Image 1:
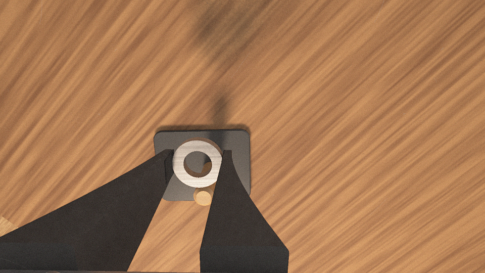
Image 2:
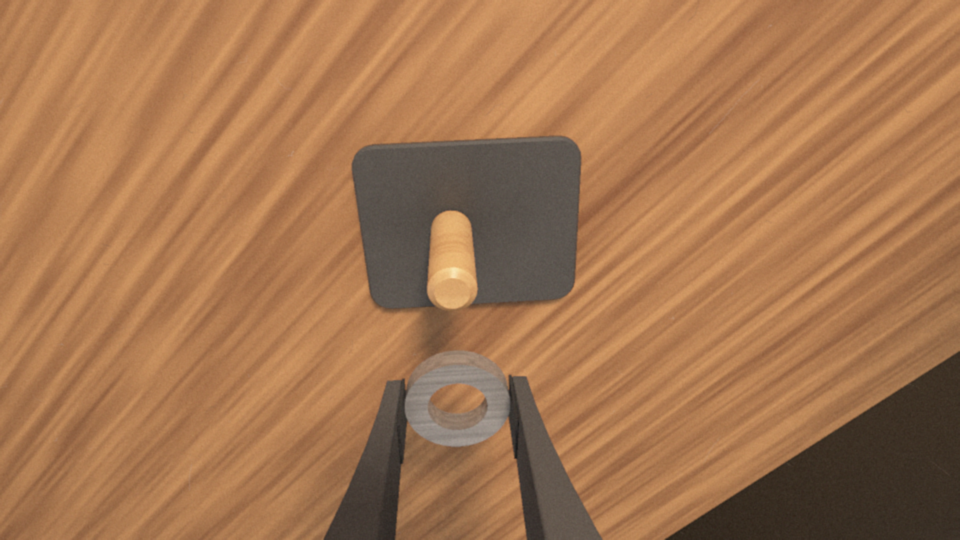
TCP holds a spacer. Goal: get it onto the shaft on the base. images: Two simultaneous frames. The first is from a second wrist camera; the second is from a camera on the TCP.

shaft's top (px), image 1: (203, 197)
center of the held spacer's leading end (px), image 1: (199, 160)
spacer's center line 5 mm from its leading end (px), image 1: (198, 163)
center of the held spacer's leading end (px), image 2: (457, 391)
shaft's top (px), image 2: (452, 293)
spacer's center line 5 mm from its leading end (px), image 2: (457, 403)
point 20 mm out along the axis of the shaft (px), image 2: (453, 336)
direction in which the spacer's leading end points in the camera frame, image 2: [-0.05, -0.46, 0.89]
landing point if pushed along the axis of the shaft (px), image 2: (457, 377)
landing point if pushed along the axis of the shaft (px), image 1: (201, 156)
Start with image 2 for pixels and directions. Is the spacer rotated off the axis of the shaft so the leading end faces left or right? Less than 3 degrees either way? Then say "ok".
ok
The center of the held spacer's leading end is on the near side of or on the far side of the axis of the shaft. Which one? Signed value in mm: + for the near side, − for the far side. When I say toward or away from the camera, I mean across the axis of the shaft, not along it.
-28
